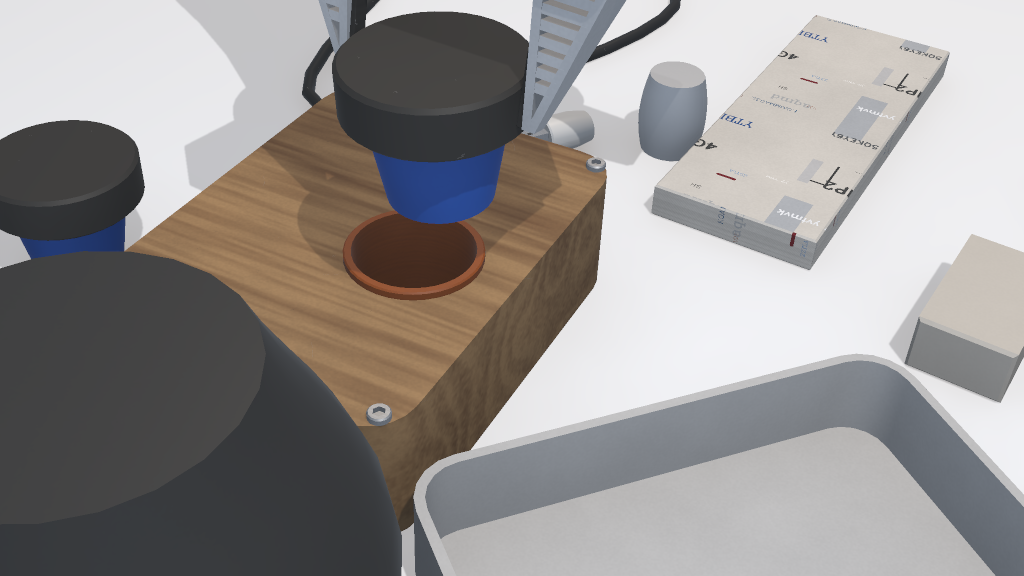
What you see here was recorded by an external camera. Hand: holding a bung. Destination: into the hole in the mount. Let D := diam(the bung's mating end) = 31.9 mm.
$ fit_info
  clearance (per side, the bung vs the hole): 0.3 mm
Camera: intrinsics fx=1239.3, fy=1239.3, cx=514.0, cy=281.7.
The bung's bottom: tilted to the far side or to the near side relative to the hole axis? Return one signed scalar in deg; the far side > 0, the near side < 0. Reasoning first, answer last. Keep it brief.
If it were straight, the bung would be seen about 56° from end-on
It's seen about 55° from end-on
Its rear end leans 56 - 55 = 1° to the near side, so its bottom points to the far side
Answer: 1
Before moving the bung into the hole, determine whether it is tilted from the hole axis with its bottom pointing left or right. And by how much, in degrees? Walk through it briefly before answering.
Bottom at [441, 191]
30 mm back along its center line: [435, 80]
If it were straight, that would be at [441, 79]
The difference has a component of 5.8 px left
At about 4.53 px/mm, that's 5.8 / 4.53 = 1.3 mm
Its rear end leans asin(1.3 / 30) = 2° that way, so its bottom points right
Answer: right, 2 degrees
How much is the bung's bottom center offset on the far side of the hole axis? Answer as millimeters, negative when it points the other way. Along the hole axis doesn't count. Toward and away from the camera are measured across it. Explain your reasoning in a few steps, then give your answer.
Bottom at [441, 191], hole at [414, 248]
Gap along the axis ≈ 26.6 mm
Pushed straight in, it lands at [441, 279]
Its miss has a component of 30.9 px to the near side
Scale that way ≈ 2.41 px/mm
Offset = 30.9 / 2.41 = 12.8 mm
Answer: -12.8
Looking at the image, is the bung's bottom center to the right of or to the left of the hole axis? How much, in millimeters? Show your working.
Bottom at [441, 191], hole at [414, 248]
Gap along the axis ≈ 26.6 mm
Pushed straight in, it lands at [441, 279]
Its miss has a component of 26.8 px right
Scale that way ≈ 3.95 px/mm
Offset = 26.8 / 3.95 = 6.8 mm
Answer: right, 6.8 mm
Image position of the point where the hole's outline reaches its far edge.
[414, 212]
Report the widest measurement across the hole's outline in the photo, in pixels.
126 px
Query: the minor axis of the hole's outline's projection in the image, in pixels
75 px
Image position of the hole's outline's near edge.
[414, 288]
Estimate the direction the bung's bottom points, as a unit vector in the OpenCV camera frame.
[0.01, 0.77, 0.64]
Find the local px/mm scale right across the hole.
3.9
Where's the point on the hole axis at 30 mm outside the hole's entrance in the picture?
[412, 149]
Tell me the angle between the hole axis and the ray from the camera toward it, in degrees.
53 degrees
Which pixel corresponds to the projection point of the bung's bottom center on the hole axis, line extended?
[412, 161]
